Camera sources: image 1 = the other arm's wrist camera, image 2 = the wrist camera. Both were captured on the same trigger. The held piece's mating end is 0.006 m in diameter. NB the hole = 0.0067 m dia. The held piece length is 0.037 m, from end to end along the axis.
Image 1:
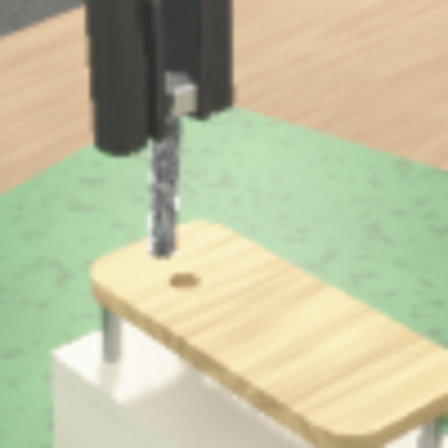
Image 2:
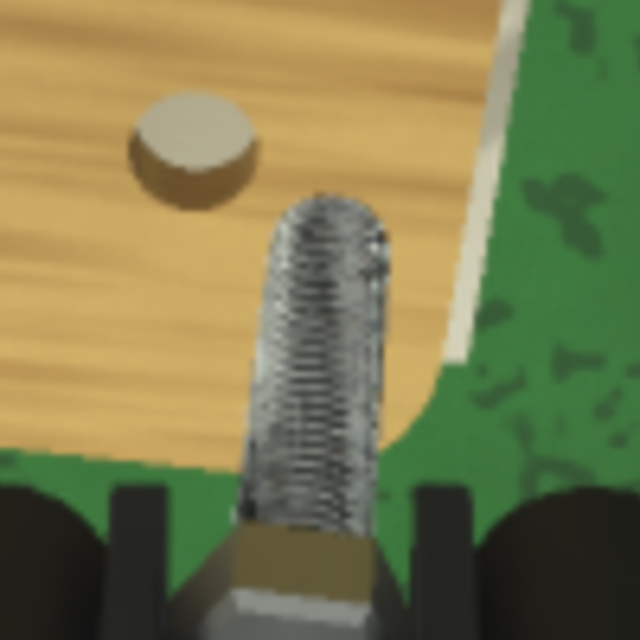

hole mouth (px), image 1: (184,281)
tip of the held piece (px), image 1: (161,253)
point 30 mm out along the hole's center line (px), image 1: (188,152)
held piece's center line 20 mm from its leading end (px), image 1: (165,163)
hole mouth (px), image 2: (194,152)
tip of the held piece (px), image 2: (330,246)
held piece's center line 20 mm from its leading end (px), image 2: (309,467)
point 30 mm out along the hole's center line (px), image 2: (173,454)
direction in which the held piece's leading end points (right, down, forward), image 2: [0.07, -0.58, 0.81]
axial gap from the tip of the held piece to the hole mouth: 10 mm
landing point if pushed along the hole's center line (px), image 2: (329,159)
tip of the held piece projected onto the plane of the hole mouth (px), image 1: (160,293)
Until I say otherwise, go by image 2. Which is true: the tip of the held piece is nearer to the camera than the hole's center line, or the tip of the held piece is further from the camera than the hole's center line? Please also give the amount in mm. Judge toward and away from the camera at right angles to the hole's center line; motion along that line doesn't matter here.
0 mm
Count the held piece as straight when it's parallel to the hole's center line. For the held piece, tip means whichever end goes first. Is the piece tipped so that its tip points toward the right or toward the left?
Its tip points toward the right.
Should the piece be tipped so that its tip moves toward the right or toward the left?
Its tip should move toward the left.
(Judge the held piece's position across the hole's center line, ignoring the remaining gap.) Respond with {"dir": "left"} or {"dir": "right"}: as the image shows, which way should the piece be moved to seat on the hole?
{"dir": "left"}
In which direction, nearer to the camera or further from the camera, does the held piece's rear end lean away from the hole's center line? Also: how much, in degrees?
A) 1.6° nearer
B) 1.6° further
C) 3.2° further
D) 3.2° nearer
B
